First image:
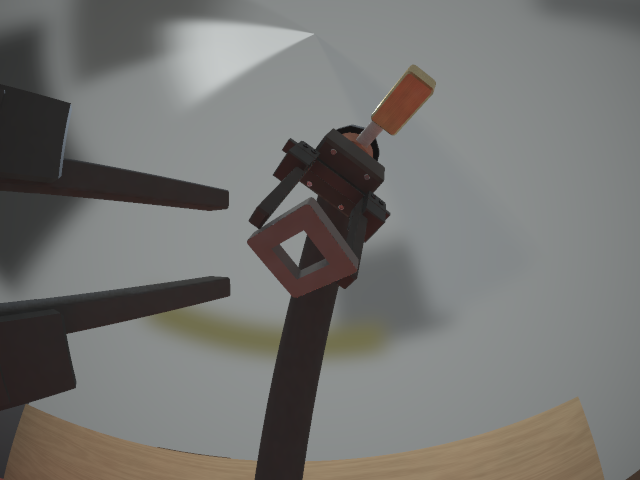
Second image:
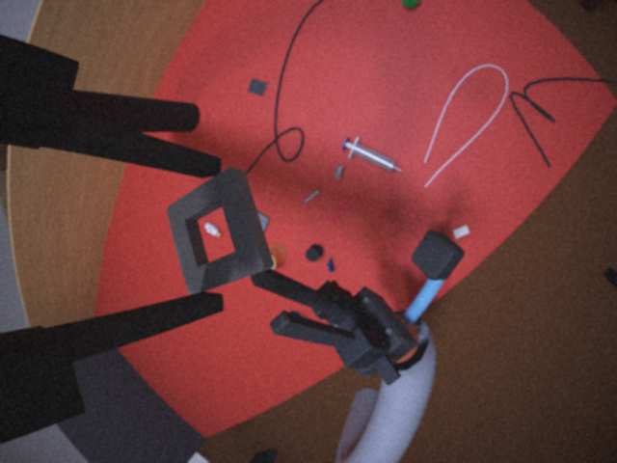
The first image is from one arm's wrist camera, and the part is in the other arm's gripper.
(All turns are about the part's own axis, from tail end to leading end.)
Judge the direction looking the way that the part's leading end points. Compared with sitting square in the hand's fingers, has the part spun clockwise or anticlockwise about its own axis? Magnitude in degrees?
anticlockwise, 19°

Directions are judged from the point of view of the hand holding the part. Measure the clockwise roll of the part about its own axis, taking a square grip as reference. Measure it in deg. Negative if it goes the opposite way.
-19

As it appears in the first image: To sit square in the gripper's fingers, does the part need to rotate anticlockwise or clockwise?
anticlockwise
